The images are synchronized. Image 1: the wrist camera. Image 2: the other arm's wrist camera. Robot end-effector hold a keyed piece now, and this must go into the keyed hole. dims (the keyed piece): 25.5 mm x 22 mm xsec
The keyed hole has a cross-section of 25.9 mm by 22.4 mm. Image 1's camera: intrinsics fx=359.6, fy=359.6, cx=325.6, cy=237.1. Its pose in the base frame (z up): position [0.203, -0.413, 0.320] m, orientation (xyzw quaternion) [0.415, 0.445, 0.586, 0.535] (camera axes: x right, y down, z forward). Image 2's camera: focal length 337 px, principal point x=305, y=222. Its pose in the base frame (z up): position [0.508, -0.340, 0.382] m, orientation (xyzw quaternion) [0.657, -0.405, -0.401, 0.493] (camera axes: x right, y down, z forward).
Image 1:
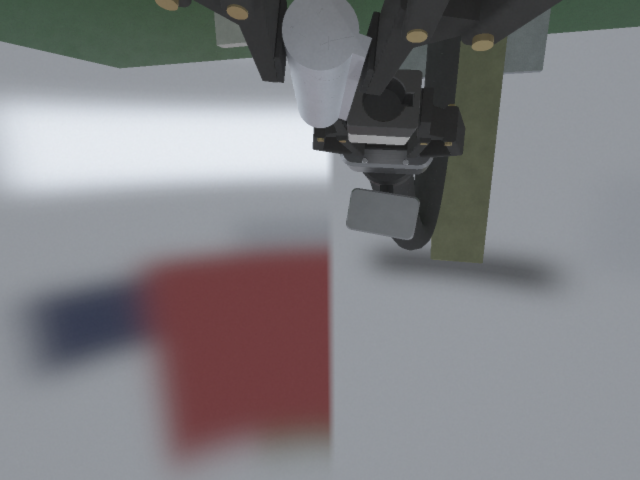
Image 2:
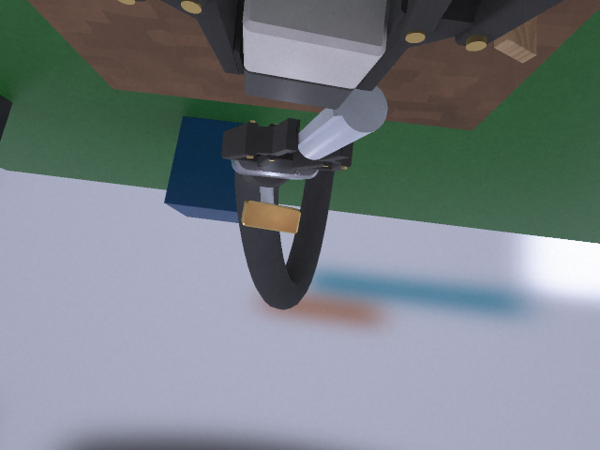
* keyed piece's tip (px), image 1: x=320, y=105
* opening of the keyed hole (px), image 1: x=384, y=98
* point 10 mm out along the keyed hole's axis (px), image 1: x=385, y=91
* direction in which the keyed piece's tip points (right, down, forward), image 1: [-0.02, -0.08, 1.00]
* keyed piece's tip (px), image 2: x=364, y=106
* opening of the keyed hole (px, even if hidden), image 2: x=296, y=64
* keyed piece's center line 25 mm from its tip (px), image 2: x=342, y=122
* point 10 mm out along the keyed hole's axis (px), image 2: x=293, y=75
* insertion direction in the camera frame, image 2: [0.17, 0.02, -0.99]
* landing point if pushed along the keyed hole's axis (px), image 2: x=373, y=98
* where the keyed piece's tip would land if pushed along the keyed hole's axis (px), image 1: x=322, y=111
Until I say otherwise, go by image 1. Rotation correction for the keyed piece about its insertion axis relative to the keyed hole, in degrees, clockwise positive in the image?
-15
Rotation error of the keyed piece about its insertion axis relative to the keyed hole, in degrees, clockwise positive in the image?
+15
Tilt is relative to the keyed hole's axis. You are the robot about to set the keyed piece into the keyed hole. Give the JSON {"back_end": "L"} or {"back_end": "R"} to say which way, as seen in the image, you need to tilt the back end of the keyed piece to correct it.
{"back_end": "L"}
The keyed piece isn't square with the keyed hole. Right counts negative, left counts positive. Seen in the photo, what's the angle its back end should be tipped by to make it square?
6°
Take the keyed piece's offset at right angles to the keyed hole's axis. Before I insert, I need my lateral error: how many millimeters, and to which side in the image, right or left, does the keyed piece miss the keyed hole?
32.2 mm, left
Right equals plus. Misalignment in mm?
-32.2 mm
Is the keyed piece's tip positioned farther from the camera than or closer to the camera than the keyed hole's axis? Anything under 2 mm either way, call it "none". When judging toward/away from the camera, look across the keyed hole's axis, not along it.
closer
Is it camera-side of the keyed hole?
Yes.
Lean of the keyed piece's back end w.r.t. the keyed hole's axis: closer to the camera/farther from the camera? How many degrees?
1 deg closer
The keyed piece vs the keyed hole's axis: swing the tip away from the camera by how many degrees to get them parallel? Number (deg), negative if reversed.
-1
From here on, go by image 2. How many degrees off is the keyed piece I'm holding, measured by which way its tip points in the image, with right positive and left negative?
6°
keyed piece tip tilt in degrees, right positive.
6
